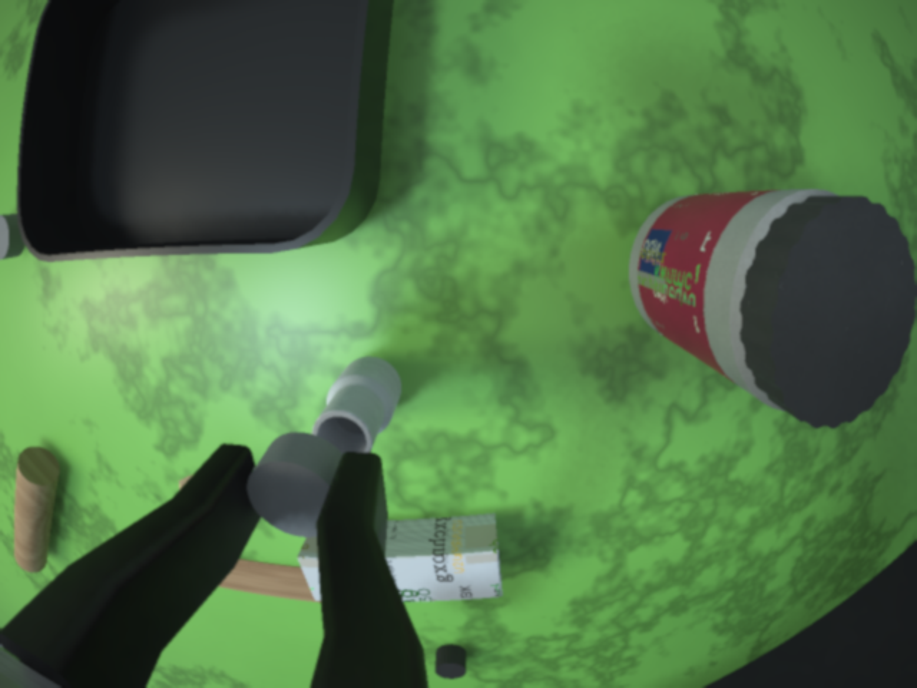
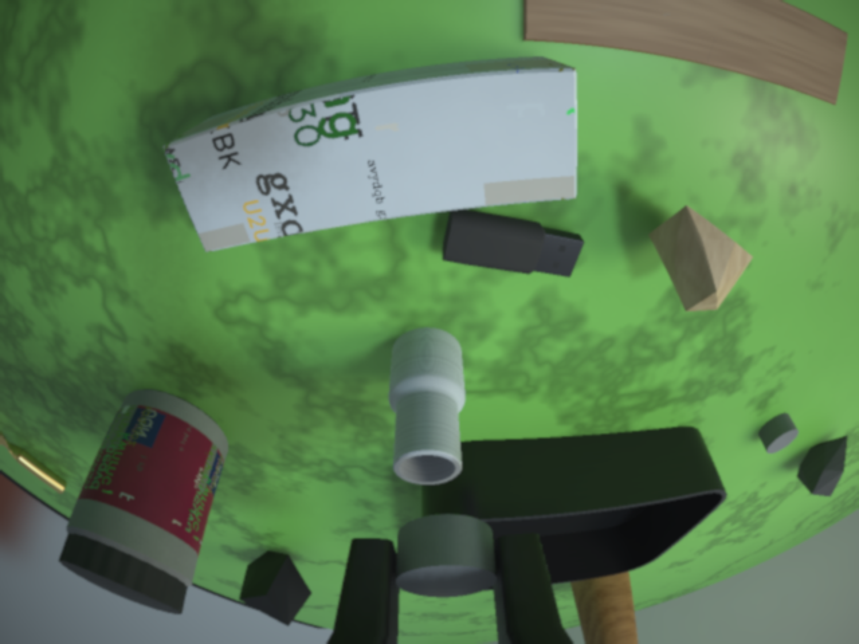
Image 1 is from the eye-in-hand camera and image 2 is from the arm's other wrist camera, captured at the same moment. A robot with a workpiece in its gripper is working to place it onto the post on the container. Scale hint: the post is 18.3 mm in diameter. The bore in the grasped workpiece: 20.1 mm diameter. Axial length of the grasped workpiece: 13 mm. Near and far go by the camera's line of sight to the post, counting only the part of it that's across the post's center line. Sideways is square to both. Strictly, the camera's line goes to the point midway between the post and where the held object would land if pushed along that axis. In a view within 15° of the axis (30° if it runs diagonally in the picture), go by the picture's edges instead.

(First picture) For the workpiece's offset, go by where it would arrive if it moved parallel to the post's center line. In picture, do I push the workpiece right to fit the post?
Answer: Yes

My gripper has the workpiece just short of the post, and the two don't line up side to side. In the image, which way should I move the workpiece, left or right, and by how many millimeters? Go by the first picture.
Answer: Right, 3.9 mm

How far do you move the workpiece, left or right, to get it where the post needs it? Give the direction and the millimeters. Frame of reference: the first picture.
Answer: 3.9 mm right

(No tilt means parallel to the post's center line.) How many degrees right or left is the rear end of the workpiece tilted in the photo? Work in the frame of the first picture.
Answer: 3° right.

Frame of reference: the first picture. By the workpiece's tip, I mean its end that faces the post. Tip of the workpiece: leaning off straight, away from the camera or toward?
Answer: Toward
